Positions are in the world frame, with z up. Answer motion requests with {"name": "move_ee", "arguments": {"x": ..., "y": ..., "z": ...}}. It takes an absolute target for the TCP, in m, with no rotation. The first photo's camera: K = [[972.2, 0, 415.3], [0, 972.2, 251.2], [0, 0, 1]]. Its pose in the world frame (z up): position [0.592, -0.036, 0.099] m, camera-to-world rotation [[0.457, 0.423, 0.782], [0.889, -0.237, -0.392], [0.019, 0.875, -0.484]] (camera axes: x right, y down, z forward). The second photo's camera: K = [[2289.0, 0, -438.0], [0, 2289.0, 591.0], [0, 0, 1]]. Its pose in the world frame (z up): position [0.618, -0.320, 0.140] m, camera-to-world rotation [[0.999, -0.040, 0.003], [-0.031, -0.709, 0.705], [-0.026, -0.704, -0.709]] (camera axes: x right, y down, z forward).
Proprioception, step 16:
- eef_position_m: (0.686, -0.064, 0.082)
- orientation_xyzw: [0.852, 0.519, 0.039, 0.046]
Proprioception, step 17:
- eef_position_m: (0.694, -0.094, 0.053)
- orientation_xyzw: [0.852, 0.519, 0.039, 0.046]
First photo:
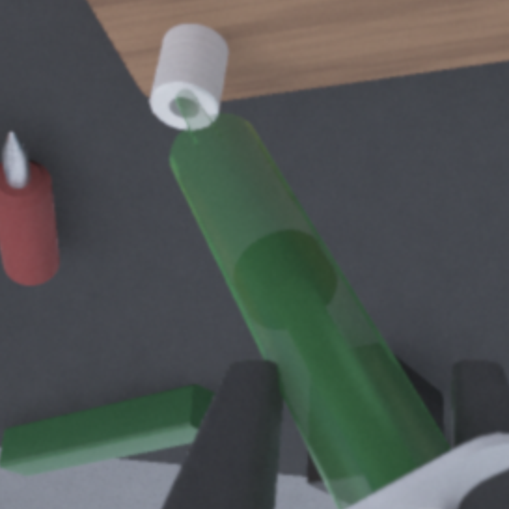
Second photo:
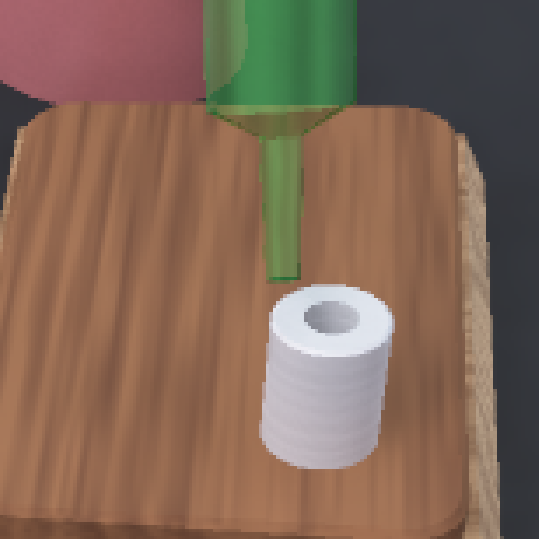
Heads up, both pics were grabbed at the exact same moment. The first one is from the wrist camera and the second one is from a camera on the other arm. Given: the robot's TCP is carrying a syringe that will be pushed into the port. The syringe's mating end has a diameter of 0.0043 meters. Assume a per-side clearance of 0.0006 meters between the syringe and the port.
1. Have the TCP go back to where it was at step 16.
{"name": "move_ee", "arguments": {"x": 0.686, "y": -0.064, "z": 0.082}}
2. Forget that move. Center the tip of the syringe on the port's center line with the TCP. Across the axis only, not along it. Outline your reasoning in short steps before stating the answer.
Now at (0.694, -0.094, 0.053)
Move by (0.004, -0.004, 0.001)
x: 0.694 + 0.004 = 0.698
y: -0.094 - 0.004 = -0.098
z: 0.053 + 0.001 = 0.054
So: {"name": "move_ee", "arguments": {"x": 0.698, "y": -0.098, "z": 0.054}}
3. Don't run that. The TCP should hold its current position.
{"name": "move_ee", "arguments": {"x": 0.694, "y": -0.094, "z": 0.053}}
